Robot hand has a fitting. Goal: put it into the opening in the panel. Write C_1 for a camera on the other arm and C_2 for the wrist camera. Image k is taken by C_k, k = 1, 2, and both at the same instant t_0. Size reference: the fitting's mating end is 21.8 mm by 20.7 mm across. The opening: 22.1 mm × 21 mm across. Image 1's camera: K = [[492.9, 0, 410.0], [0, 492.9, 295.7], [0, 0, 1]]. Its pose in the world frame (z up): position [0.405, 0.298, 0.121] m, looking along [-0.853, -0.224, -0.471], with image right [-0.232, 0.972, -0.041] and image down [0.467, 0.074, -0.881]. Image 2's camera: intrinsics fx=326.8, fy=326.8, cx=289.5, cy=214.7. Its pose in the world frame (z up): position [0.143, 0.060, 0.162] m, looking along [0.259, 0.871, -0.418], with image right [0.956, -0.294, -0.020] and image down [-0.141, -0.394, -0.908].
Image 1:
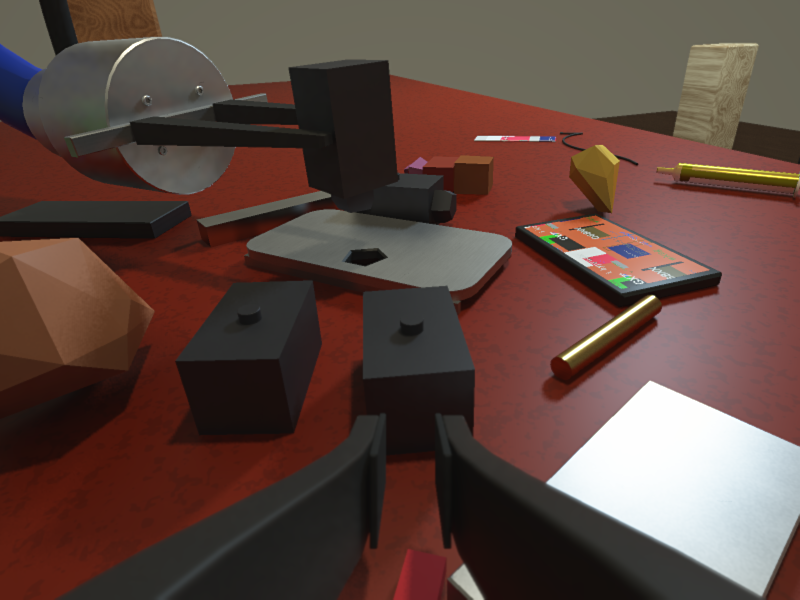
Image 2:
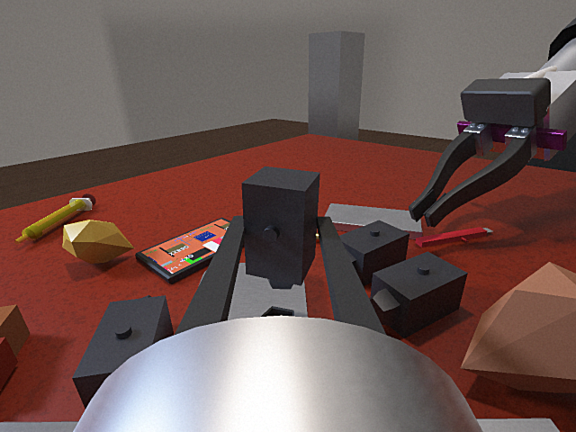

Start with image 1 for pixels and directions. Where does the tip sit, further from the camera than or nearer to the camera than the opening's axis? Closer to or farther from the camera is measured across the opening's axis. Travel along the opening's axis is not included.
nearer
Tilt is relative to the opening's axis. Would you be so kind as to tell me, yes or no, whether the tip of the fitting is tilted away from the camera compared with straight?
Yes
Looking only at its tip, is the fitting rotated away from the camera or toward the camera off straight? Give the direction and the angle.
Away from the camera, 2°
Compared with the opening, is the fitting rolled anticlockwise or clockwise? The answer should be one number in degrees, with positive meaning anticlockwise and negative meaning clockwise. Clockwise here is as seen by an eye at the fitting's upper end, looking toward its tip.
-19
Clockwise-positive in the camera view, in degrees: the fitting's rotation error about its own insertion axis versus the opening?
19°
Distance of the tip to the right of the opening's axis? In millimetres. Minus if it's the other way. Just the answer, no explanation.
-2.0
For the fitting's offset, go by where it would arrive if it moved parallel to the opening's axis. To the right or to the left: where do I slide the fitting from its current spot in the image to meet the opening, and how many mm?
To the right, 2.0 mm
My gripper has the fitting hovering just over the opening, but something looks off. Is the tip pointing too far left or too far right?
Too far right.
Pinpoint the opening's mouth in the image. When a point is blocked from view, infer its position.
(364, 256)
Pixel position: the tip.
(356, 206)
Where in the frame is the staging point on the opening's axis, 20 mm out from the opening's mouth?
(361, 220)
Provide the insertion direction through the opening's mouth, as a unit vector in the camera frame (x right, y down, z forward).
[0.04, 0.88, 0.47]
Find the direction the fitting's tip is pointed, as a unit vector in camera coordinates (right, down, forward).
[0.07, 0.87, 0.50]
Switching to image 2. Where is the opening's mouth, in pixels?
(277, 318)
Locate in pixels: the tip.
(281, 281)
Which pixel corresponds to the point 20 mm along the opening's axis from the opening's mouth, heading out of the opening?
(276, 292)
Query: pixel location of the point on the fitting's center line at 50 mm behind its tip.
(282, 203)
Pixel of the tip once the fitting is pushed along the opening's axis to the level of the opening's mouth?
(283, 318)
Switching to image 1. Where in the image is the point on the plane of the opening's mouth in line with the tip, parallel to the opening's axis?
(361, 259)
